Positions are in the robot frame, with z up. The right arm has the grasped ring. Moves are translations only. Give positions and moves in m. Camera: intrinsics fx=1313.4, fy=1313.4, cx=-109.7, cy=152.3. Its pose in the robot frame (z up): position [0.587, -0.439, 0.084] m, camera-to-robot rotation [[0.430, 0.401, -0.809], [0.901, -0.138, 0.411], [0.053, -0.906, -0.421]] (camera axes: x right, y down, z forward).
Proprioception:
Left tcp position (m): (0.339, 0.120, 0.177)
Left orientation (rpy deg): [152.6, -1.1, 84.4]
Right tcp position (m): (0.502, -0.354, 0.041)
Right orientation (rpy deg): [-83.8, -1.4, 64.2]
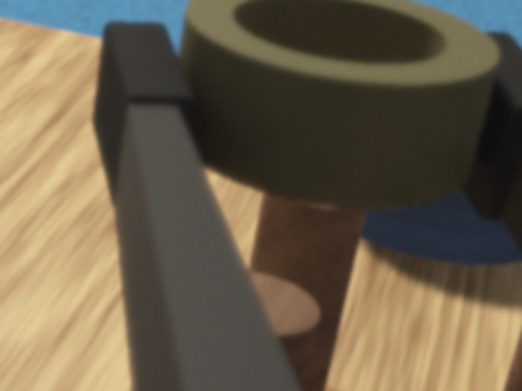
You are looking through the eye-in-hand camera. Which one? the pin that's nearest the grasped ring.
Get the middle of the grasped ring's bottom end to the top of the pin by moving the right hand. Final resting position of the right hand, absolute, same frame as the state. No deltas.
(0.500, -0.355, 0.024)
